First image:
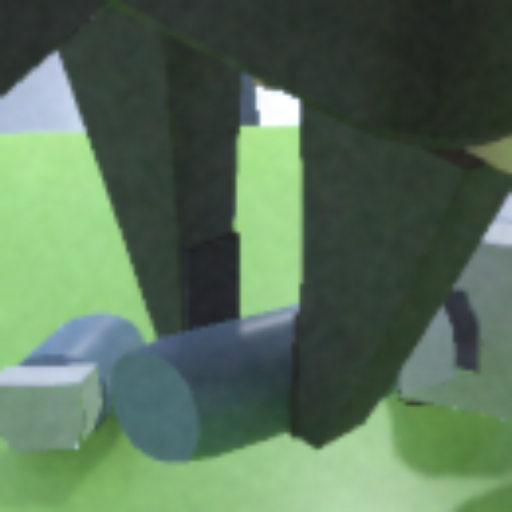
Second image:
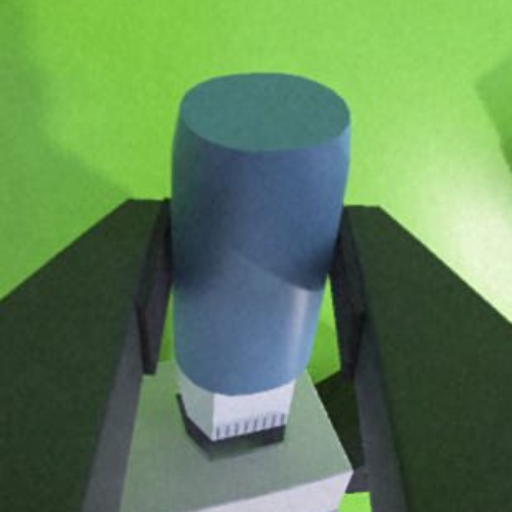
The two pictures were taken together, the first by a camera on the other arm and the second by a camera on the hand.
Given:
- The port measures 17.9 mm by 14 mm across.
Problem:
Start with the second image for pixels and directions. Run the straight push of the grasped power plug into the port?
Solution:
Yes. It's lined up and straight, so push it straight in.
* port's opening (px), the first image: [438, 326]
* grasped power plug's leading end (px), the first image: [415, 331]
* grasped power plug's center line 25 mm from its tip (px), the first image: [309, 362]
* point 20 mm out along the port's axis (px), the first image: [358, 349]
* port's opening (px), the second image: [235, 416]
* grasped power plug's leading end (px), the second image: [237, 399]
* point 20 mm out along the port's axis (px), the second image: [241, 347]
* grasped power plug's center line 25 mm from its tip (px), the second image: [247, 299]
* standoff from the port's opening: 0.006 m
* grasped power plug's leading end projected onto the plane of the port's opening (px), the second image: [235, 417]
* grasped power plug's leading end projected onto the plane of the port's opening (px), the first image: [438, 324]
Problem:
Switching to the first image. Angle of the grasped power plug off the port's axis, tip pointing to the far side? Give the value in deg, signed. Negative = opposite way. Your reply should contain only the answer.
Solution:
0
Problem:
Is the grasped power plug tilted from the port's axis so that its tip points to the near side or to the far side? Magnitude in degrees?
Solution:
0°
